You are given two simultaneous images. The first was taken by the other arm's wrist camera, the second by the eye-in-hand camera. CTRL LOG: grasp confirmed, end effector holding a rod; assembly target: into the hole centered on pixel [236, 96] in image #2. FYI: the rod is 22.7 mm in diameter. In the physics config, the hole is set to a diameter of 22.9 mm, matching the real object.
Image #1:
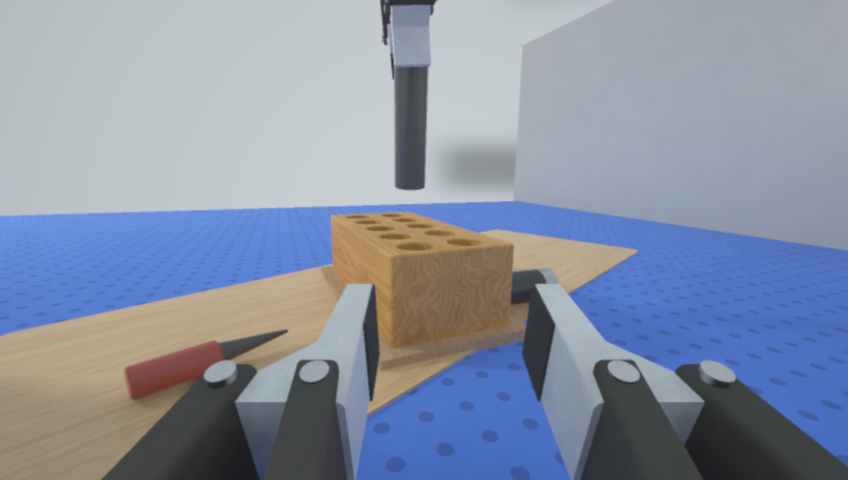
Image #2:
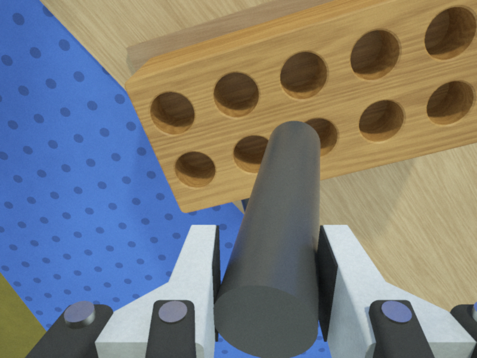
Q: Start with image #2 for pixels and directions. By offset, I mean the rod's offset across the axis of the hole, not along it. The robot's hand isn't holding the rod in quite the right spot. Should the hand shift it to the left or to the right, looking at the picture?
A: It should shift it to the left.
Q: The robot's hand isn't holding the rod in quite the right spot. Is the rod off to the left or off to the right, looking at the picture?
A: It's off to the right.
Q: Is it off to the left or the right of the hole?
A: right
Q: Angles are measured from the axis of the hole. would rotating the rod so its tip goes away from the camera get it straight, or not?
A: no
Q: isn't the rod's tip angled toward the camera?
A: no
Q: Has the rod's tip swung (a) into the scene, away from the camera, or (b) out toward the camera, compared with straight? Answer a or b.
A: a
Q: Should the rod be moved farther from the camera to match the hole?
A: No
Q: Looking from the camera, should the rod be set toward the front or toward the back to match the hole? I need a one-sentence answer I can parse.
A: It should be set toward the front.
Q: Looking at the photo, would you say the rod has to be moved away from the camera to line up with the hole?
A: No
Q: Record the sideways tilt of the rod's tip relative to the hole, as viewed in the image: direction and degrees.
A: Right, 10.9°
